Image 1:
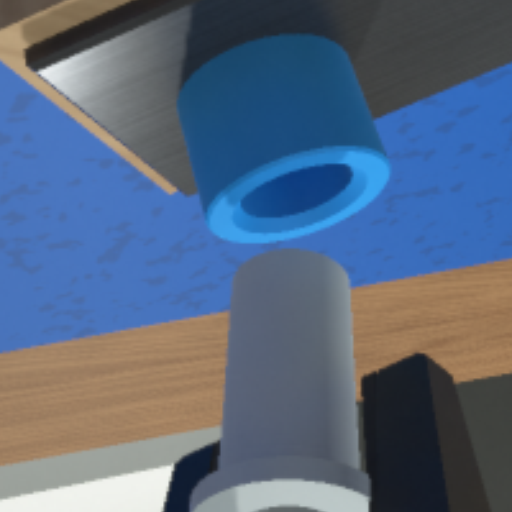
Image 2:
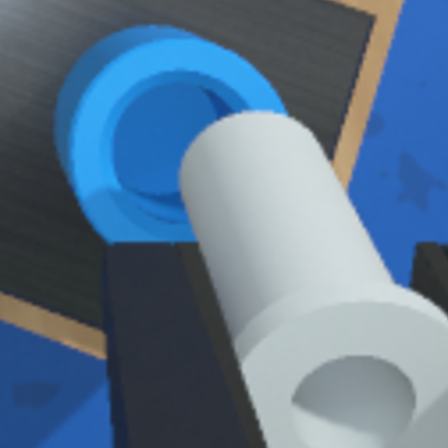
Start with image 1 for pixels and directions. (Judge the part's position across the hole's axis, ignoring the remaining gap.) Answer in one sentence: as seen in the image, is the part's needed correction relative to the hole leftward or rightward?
Its needed correction is rightward.

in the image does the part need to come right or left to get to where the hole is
right

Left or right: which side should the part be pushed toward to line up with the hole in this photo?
right

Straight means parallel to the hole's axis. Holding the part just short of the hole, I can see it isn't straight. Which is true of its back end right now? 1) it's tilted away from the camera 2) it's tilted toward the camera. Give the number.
2

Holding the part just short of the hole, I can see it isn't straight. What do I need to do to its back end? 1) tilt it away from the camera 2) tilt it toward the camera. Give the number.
1

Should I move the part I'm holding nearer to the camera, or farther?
I should move it nearer.

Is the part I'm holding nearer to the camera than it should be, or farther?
It's farther than it should be.

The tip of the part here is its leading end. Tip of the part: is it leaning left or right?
Right.
